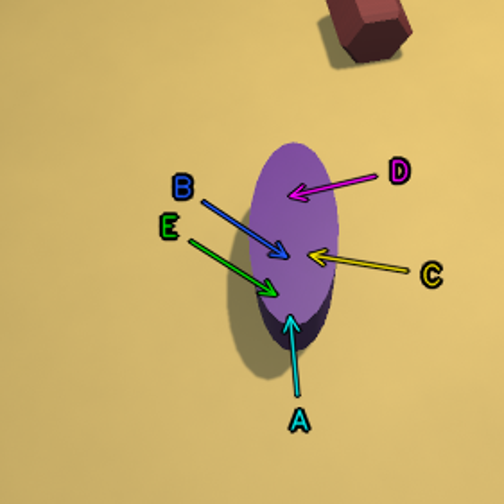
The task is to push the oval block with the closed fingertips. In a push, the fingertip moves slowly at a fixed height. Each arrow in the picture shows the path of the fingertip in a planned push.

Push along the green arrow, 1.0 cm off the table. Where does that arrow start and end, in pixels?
From (190, 241) to (275, 294)

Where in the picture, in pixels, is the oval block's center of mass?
(294, 245)

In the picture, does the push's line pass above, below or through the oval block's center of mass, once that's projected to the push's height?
Below it

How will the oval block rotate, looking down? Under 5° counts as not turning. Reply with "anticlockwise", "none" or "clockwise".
anticlockwise
